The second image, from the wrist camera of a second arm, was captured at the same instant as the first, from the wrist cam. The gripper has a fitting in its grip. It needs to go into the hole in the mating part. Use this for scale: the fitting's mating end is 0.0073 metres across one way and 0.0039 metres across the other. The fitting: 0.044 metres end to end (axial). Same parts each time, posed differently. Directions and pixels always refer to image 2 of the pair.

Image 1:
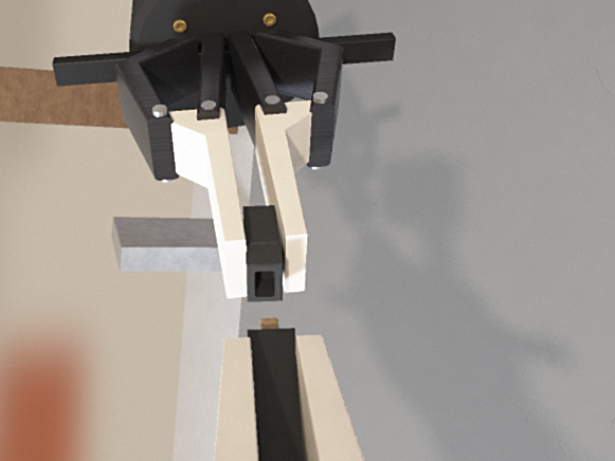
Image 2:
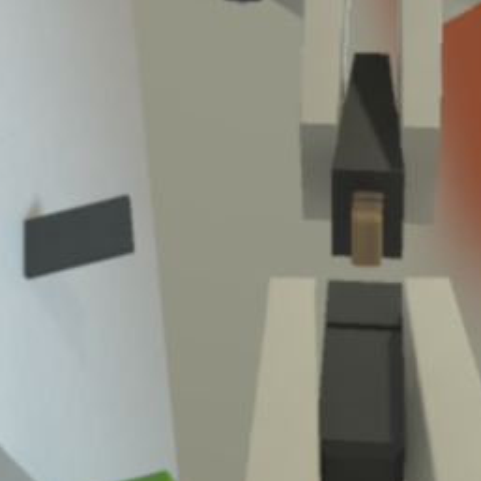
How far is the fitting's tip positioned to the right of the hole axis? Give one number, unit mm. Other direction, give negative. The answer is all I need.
0.0

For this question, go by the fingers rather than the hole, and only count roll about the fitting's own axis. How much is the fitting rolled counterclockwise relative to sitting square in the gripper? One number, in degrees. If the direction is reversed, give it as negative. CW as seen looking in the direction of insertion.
0

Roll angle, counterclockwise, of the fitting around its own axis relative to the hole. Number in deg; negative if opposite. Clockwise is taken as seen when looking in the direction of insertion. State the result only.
0
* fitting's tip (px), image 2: (366, 244)
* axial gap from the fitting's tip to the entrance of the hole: 13.8 mm

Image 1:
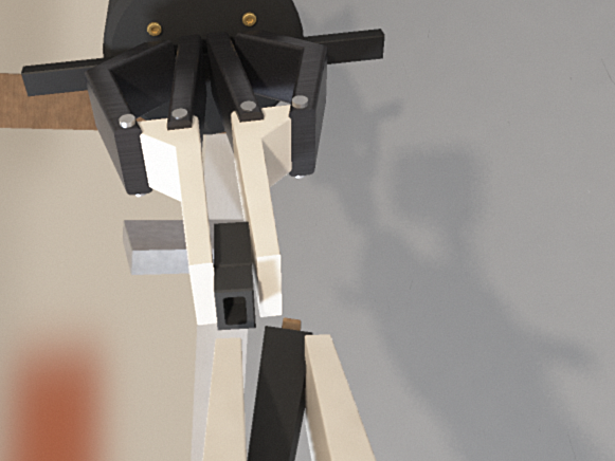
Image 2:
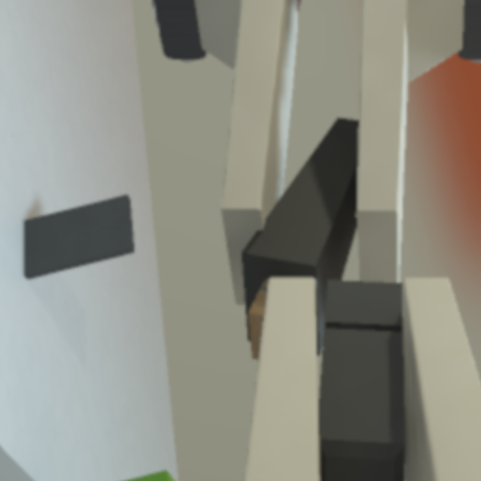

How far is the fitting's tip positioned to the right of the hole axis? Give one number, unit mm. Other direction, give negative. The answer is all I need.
-11.7

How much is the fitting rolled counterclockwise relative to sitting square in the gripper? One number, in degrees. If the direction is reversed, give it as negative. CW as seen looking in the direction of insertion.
0

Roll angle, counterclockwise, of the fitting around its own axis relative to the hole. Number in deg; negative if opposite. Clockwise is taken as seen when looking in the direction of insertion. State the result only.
-2
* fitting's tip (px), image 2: (264, 339)
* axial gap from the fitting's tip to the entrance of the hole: 1.6 mm
